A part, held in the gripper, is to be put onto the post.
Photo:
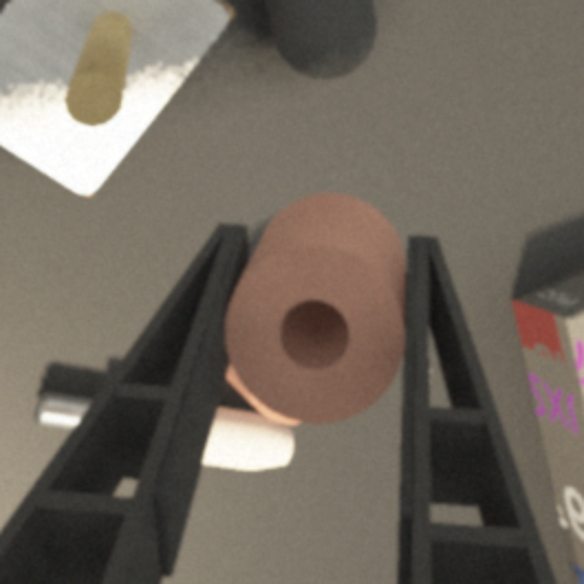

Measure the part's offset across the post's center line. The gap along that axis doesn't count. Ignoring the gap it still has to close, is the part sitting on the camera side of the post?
No

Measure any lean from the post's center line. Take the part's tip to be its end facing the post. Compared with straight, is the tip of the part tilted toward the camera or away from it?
The tip is tilted 8° away from the camera.

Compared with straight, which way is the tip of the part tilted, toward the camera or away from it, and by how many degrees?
Away from the camera, 8°

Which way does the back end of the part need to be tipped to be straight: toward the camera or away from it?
The back end needs to be tipped away from the camera.

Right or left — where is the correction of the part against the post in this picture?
Left

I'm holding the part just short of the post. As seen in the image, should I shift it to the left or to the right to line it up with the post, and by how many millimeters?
To the left, 28.4 mm

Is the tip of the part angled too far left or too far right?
Too far right

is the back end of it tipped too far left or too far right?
left

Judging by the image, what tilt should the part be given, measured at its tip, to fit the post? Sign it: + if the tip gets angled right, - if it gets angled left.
-16°
